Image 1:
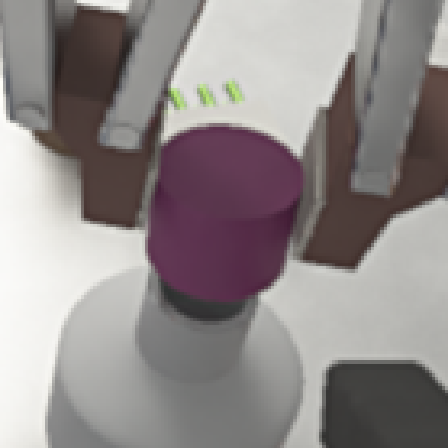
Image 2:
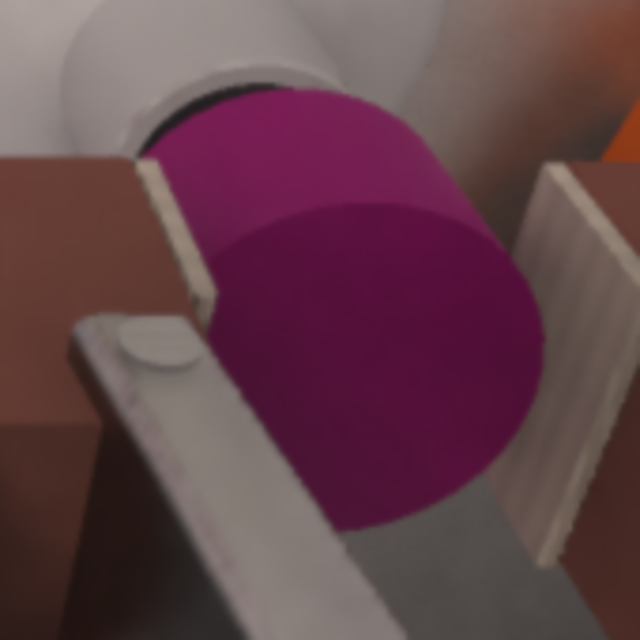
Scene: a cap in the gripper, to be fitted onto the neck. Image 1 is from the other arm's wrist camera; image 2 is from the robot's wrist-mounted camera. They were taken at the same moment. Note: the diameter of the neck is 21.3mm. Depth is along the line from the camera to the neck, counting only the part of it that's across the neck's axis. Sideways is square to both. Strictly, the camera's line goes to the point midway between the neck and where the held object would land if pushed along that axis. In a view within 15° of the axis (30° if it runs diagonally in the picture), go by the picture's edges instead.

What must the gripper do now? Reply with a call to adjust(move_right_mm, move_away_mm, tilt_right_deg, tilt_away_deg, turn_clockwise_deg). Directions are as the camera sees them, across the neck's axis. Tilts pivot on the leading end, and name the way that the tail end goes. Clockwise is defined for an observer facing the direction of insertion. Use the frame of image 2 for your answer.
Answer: adjust(-0.1, 0.1, 0, 8, 0)
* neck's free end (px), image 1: (204, 285)
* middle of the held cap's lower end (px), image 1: (215, 252)
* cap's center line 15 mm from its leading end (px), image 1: (225, 188)
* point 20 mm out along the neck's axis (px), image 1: (226, 215)
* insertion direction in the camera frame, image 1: [-0.06, 0.63, 0.78]
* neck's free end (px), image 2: (237, 179)
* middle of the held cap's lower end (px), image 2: (274, 244)
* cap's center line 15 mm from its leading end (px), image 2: (323, 343)
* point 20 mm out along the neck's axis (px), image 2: (314, 327)
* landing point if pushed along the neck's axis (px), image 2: (238, 177)
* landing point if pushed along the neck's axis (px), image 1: (204, 284)

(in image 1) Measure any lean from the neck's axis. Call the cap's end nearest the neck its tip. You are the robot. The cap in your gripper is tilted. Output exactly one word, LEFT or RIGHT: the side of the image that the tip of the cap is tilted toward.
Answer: RIGHT
